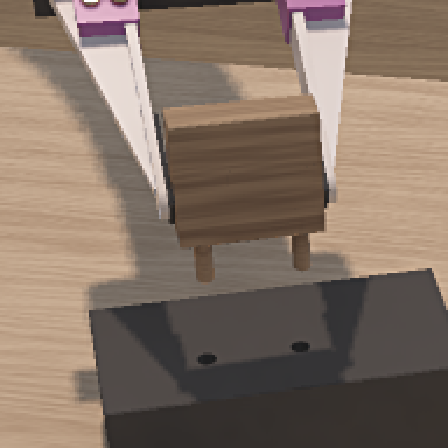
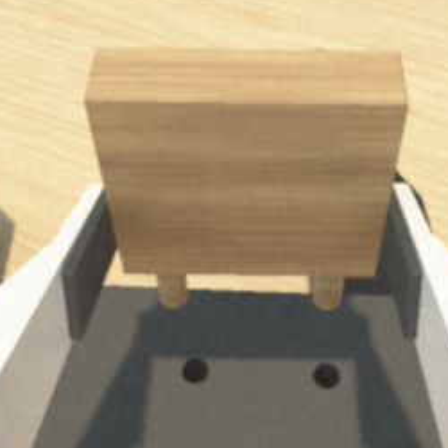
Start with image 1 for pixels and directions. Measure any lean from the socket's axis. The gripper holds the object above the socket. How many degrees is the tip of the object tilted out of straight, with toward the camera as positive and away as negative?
-2°

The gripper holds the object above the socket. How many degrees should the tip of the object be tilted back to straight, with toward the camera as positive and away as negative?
+2°

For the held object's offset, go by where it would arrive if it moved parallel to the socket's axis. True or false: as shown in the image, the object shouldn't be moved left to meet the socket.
False

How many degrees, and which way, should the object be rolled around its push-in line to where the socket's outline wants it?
2° clockwise.

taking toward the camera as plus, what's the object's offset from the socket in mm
+1.0 mm

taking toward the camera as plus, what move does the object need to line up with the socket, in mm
-1.0 mm

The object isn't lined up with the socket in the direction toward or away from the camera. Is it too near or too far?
Too near
